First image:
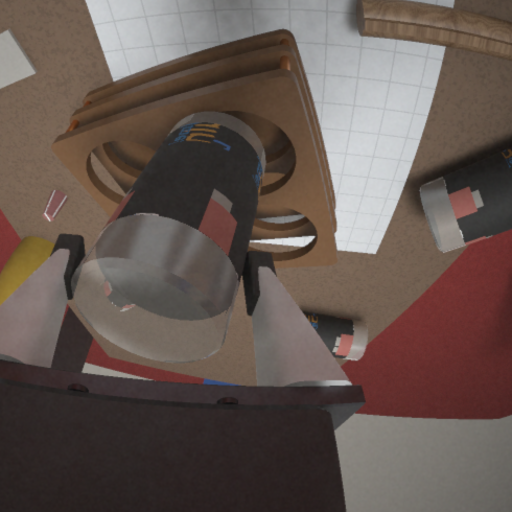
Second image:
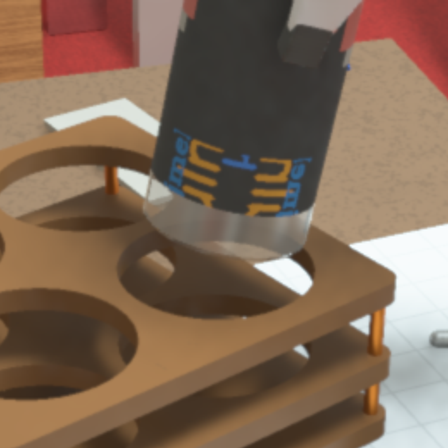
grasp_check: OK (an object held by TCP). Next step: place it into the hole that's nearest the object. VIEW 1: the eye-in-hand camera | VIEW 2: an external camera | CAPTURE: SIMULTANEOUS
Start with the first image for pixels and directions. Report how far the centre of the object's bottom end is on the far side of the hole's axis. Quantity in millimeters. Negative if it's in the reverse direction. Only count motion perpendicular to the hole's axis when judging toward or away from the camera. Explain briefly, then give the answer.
The first image: leading end at (215, 156), hole at (238, 158)
The second image: leading end at (223, 228), hole at (215, 268)
Let g be the gap along the axis, d the offset away from the first image's camera, and s the offset to the right in the first image
s ≈ -11.8 mm
In the first image it looks 1.2 mm out along the axis: 0.68 g + 0.74 d + 0.03 s = 1.2
In the second image it looks 12.4 mm out along the axis: 0.87 g - 0.09 d - 0.49 s = 12.4
Solving: g = 7.1 mm, d = -4.5 mm
=> -4.5
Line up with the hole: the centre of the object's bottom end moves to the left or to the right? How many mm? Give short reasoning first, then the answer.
Leading end at (215, 156), hole at (238, 158)
Gap along the axis ≈ 7.2 mm
Pushed straight in, it lands at (217, 147)
Its miss has a component of 22.3 px to the left
Scale that way ≈ 1.89 px/mm
Offset = 22.3 / 1.89 = 11.8 mm
=> right, 11.8 mm
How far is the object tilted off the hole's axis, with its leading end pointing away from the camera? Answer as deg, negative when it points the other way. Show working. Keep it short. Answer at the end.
If it were straight, the object would be seen about 43° from end-on
It's seen about 32° from end-on
Its tail end leans 43 - 32 = 11° nearer to the camera, so its leading end points further from the camera
=> 11
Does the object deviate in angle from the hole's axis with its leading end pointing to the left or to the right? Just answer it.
right
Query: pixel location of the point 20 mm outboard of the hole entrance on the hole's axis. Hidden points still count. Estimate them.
(233, 185)
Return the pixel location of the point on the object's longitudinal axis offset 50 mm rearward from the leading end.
(189, 215)
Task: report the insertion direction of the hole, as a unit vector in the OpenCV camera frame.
[0.24, -0.82, 0.51]
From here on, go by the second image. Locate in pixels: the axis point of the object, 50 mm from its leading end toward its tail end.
(256, 76)
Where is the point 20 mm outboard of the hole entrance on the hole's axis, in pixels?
(216, 210)
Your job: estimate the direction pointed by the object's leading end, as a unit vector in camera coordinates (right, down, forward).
[-0.20, 0.85, 0.49]
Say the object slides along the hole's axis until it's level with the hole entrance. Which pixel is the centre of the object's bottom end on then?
(223, 248)
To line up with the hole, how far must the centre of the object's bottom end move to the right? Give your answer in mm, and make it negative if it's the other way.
-2.2
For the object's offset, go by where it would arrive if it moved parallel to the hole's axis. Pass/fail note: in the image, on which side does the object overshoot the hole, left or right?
Right
